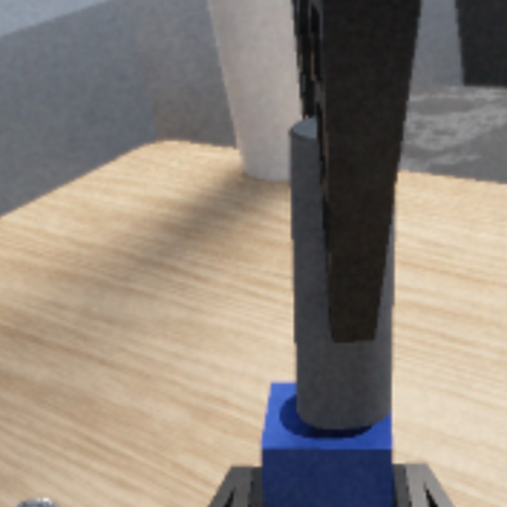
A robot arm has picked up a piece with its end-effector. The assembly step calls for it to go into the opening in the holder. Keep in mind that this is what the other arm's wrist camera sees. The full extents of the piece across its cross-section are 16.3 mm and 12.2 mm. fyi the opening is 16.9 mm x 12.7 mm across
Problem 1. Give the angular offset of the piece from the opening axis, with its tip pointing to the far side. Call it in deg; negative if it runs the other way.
-2

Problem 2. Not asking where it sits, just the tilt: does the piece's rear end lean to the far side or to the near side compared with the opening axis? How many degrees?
far side, 2 deg

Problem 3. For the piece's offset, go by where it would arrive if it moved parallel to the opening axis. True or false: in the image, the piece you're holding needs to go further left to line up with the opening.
True

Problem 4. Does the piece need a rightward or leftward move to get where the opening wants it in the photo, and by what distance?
Leftward, 3 mm

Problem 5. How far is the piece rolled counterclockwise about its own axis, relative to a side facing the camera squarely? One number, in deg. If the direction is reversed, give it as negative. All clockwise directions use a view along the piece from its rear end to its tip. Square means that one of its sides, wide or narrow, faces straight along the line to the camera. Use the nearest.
8

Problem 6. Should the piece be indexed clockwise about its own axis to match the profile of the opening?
yes

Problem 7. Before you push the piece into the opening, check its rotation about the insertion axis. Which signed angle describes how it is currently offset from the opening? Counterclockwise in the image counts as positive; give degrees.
+9°

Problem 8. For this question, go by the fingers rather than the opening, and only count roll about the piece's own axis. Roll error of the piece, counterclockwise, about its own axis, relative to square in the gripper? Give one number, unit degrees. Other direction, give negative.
0
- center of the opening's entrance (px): (328, 413)
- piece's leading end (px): (344, 407)
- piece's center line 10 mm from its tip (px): (343, 357)
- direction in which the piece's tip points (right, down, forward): [0.02, 0.93, 0.36]
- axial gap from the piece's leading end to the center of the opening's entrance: 1 mm
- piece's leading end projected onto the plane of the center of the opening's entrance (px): (344, 411)
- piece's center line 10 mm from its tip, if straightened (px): (342, 358)
